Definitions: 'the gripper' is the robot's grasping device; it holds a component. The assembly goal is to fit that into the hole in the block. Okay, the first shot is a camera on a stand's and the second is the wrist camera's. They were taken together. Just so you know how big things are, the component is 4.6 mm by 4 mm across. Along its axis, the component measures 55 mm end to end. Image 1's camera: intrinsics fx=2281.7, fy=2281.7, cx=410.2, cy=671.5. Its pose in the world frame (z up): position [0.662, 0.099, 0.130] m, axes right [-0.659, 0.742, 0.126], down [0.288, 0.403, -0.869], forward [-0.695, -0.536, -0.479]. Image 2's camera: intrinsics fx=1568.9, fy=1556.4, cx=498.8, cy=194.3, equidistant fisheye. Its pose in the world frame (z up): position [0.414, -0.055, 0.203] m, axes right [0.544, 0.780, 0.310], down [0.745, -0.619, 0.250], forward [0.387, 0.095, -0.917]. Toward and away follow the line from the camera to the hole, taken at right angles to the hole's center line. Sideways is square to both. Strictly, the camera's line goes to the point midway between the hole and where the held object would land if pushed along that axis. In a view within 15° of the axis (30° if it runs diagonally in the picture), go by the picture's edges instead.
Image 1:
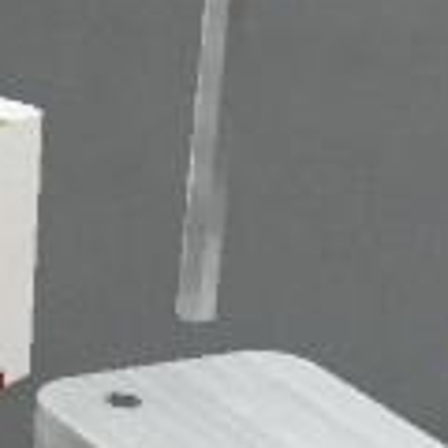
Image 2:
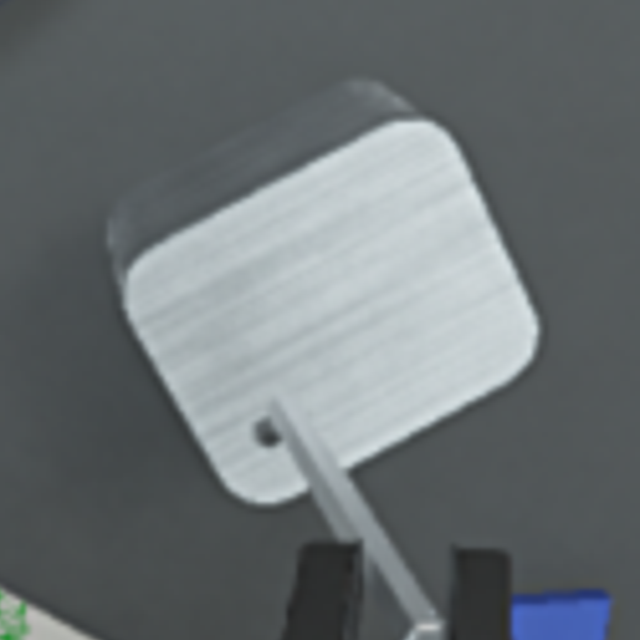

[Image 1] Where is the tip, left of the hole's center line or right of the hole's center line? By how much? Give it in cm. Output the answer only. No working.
right, 0.73 cm

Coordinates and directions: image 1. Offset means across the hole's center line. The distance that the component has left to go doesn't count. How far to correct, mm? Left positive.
7.3 mm

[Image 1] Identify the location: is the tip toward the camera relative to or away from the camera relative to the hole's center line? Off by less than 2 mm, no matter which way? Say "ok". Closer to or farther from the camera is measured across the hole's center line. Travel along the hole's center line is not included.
ok

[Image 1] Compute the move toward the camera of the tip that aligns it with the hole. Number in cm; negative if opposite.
0.11

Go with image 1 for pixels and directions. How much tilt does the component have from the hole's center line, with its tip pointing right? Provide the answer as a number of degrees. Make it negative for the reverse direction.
-1

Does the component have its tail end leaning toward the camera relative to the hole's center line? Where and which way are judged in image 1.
yes

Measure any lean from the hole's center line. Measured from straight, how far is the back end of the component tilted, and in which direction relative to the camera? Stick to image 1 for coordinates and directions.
2°, toward the camera
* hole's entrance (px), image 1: (123, 400)
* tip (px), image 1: (195, 315)
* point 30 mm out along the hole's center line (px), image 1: (141, 143)
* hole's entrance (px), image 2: (270, 432)
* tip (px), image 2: (284, 409)
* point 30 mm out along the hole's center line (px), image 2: (320, 541)
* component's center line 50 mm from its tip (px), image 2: (411, 617)
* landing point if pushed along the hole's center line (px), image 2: (268, 376)
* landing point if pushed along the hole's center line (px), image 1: (187, 402)

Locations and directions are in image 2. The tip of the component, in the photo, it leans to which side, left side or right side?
left

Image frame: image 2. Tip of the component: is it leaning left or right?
Left.
